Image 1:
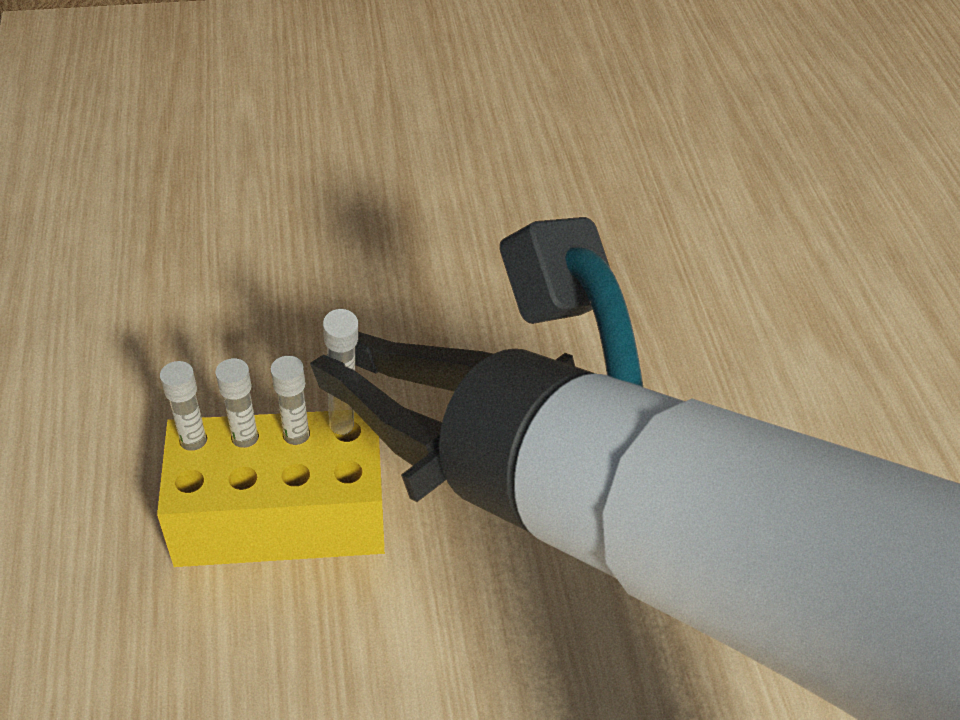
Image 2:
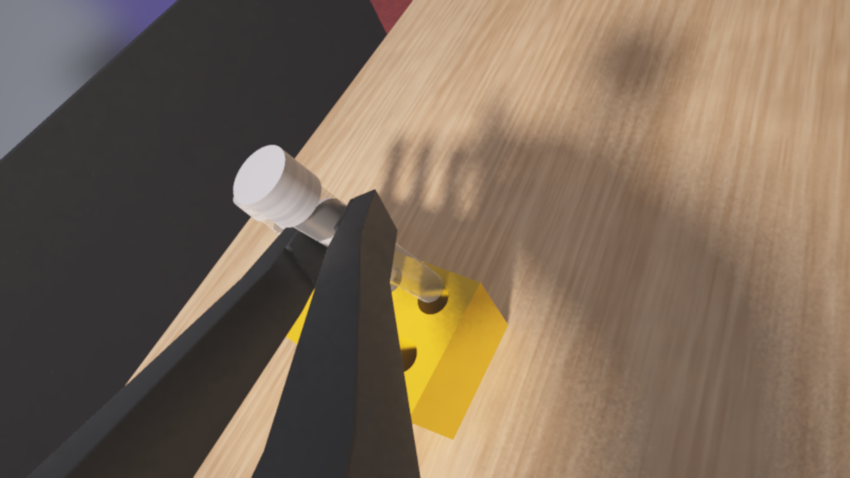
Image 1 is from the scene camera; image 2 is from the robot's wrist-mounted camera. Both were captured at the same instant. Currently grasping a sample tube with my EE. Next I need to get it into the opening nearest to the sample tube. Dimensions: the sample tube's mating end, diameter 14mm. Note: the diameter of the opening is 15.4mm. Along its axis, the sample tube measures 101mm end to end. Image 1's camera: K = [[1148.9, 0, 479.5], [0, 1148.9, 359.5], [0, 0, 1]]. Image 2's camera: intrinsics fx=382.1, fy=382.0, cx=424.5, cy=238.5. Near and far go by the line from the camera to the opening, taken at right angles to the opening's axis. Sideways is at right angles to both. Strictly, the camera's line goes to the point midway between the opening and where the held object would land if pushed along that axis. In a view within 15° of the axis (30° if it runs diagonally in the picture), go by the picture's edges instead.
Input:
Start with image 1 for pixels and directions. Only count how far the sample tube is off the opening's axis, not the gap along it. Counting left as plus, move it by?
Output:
-2.8 mm
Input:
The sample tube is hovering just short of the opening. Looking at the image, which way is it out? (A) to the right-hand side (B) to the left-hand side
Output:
B
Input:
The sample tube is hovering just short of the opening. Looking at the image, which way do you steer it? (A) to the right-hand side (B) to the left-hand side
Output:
A
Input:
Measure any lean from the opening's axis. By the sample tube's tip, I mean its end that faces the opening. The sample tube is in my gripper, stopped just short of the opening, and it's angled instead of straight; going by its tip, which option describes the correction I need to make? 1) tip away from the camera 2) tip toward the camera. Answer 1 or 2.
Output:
2
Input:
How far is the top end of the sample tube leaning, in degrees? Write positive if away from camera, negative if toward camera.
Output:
-9°
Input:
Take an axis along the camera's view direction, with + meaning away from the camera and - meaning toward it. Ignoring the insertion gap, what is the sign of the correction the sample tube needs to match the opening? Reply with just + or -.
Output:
-
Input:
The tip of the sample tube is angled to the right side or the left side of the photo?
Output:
It is angled to the left side.
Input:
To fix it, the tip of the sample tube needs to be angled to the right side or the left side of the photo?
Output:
It needs to be angled to the right side.
